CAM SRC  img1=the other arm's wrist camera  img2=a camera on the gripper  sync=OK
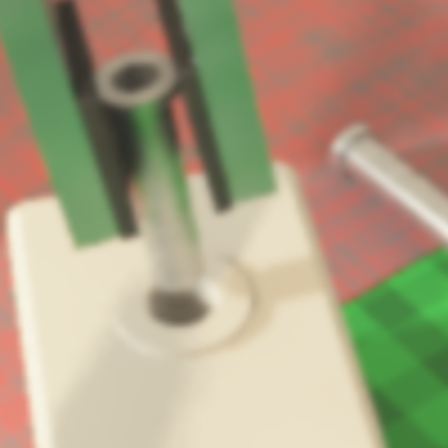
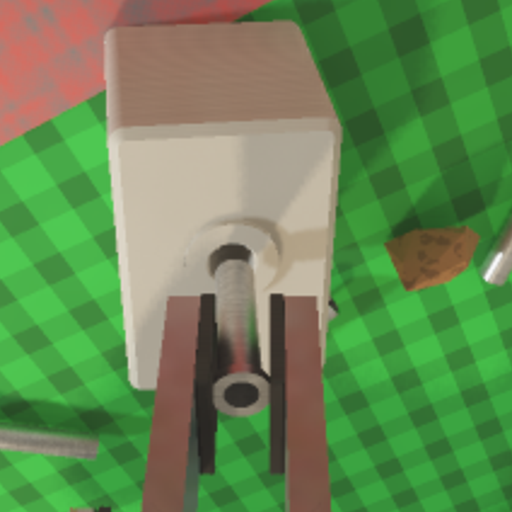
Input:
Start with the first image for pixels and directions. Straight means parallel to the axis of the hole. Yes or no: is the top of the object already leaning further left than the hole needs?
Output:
yes
